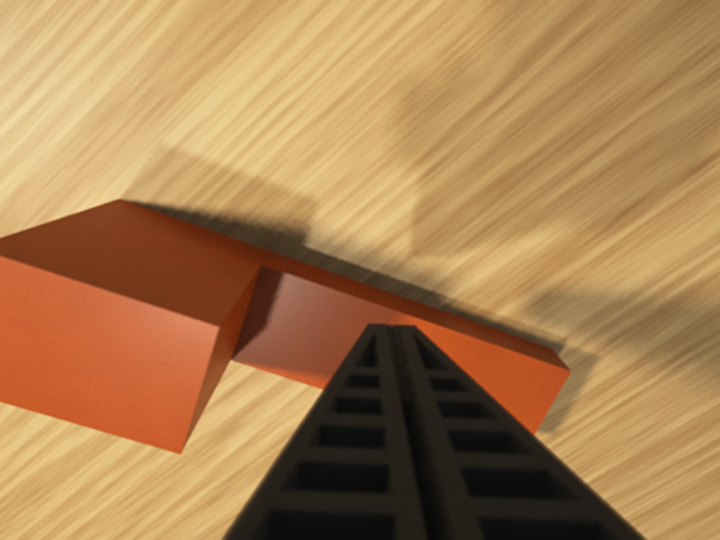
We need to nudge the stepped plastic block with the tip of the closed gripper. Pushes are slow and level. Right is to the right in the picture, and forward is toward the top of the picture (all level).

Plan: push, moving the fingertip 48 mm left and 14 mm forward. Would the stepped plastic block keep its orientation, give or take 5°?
No

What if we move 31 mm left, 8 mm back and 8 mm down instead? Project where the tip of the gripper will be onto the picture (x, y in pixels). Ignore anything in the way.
(269, 363)

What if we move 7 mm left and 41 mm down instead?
(361, 289)
